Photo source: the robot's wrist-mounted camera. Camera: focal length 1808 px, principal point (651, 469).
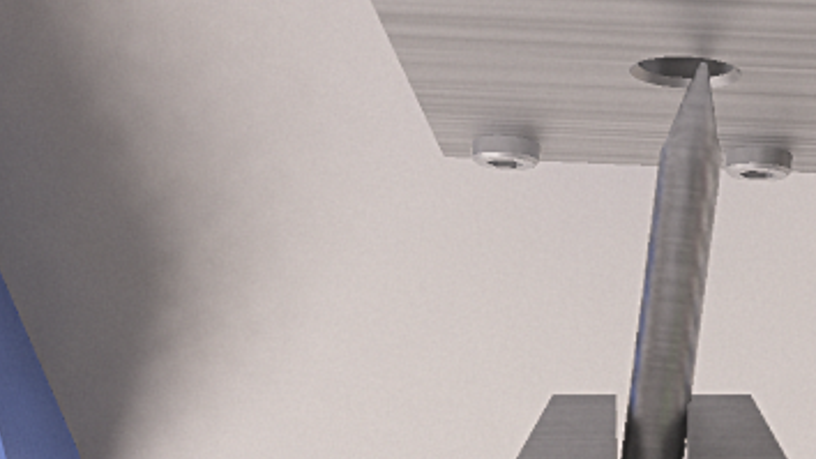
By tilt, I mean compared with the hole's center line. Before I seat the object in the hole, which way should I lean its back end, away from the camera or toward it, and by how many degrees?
Toward the camera, by 4 degrees.
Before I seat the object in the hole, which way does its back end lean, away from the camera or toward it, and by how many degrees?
Away from the camera, by 4 degrees.
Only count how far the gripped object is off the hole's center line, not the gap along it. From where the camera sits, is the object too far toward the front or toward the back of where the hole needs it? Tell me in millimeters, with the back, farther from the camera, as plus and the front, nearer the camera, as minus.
-3.0 mm
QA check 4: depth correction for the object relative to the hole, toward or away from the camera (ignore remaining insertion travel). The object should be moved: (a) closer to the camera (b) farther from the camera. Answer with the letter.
b
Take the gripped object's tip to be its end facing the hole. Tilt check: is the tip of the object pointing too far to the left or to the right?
right
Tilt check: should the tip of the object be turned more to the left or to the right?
left
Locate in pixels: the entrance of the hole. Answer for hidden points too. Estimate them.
(685, 72)
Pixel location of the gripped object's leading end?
(702, 63)
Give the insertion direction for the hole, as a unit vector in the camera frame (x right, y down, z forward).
[0.04, -1.00, 0.06]
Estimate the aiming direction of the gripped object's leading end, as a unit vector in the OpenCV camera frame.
[0.13, -0.99, 0.00]
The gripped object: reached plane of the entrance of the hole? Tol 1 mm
Yes
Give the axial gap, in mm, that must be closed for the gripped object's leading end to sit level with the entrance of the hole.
0.2 mm
